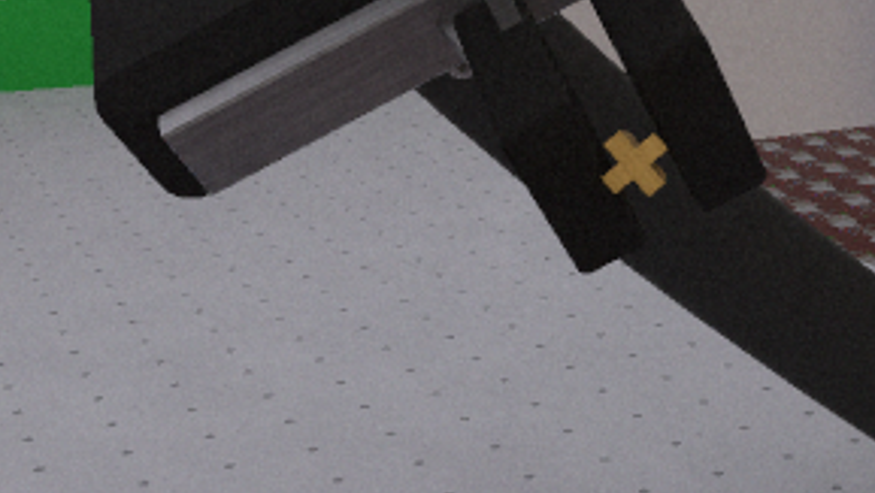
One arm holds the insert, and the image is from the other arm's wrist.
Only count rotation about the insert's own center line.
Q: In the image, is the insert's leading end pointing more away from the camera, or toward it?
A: toward
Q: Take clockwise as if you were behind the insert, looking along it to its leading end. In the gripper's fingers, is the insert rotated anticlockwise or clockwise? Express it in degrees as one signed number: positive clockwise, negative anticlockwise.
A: 13.0
